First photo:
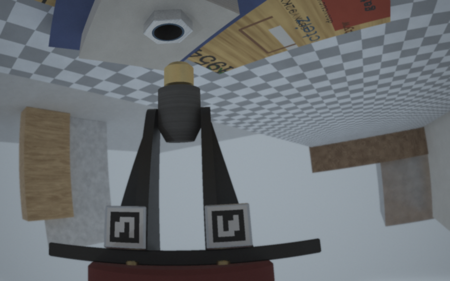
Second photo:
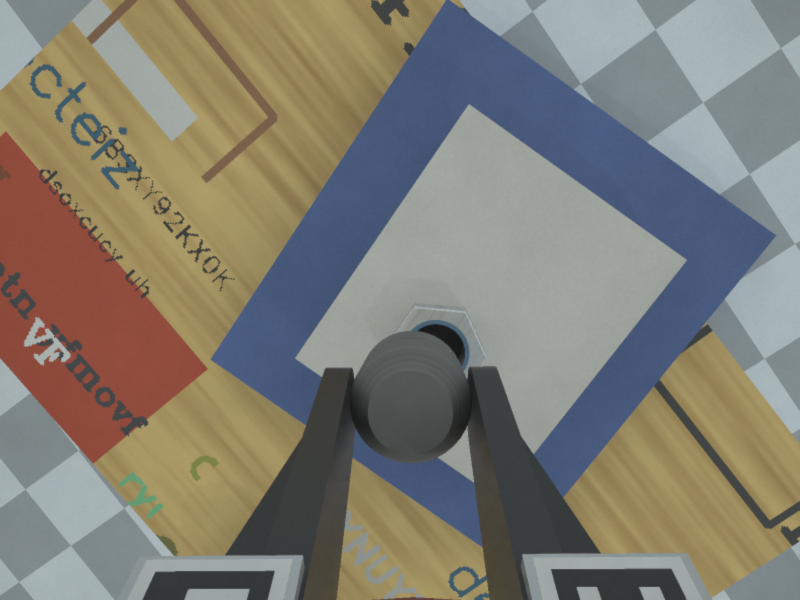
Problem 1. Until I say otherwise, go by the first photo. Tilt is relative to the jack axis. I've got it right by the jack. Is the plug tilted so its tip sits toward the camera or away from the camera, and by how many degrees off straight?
Tip toward the camera, 5°

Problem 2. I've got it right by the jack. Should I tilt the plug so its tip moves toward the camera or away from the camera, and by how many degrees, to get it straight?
Tip away from the camera, 5°

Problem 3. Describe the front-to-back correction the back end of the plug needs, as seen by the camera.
Leaning toward the camera

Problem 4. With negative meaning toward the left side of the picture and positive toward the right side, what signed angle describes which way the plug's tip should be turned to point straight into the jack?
-2°

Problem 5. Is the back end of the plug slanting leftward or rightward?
It slants leftward.

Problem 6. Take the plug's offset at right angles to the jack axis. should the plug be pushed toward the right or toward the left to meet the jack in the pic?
toward the left

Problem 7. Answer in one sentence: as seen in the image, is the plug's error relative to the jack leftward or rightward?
Its error is rightward.

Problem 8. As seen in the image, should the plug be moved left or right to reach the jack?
Left
